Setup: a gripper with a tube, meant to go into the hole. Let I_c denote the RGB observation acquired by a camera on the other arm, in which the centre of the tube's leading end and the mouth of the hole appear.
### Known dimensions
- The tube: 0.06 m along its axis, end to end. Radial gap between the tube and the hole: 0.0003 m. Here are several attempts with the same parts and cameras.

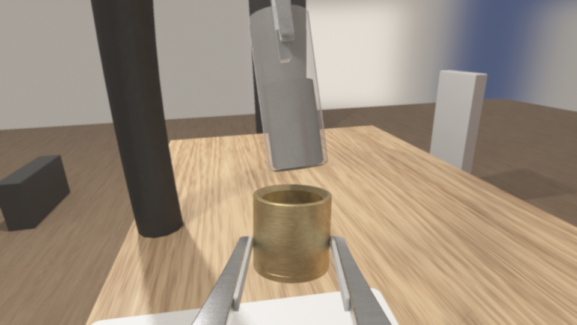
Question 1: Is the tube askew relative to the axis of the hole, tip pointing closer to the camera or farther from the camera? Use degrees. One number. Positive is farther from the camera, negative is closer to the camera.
-8
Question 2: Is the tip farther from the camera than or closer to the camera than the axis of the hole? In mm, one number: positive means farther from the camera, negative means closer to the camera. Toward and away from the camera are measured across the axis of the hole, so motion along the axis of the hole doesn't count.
1
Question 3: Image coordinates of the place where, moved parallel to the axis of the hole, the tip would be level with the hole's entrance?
(298, 192)

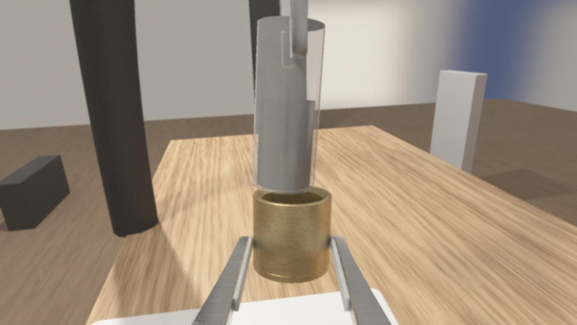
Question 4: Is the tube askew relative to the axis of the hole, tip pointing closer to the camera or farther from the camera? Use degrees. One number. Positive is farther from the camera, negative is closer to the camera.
0
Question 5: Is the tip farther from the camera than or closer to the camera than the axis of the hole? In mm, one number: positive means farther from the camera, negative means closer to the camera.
-4
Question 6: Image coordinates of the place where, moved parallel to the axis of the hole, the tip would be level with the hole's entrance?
(283, 196)

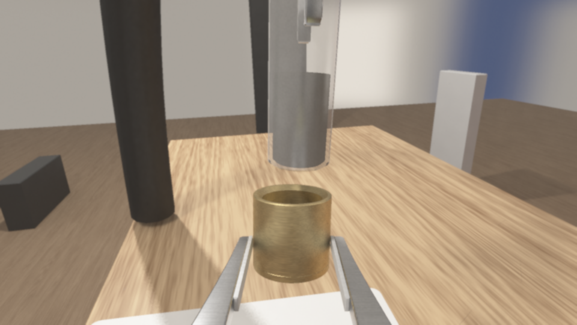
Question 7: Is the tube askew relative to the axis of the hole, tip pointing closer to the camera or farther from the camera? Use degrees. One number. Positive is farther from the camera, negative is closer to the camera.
8
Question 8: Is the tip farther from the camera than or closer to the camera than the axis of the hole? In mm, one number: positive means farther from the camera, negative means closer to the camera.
-2
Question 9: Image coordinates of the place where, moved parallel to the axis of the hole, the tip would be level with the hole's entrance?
(297, 194)

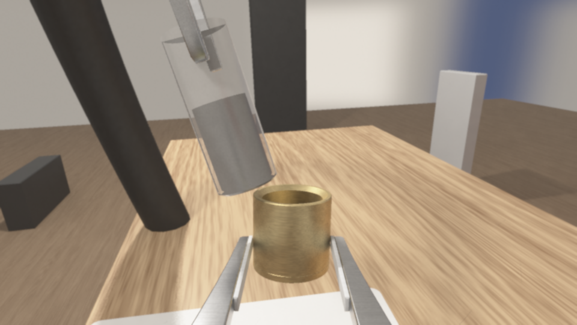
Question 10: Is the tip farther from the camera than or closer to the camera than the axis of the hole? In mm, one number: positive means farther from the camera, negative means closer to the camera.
-3
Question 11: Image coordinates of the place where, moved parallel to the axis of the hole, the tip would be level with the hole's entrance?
(248, 195)

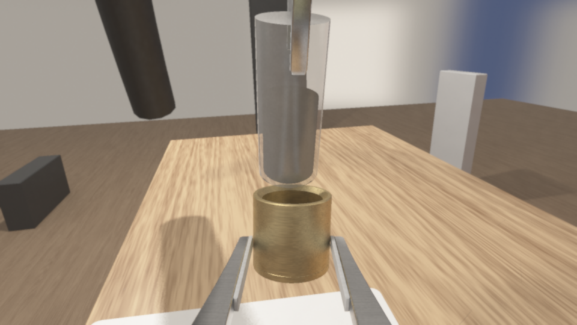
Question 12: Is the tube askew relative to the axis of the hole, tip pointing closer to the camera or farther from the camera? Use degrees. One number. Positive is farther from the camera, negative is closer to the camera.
22
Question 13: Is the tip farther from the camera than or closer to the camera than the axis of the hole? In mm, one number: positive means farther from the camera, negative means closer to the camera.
5
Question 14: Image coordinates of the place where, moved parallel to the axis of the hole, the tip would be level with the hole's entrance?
(287, 189)
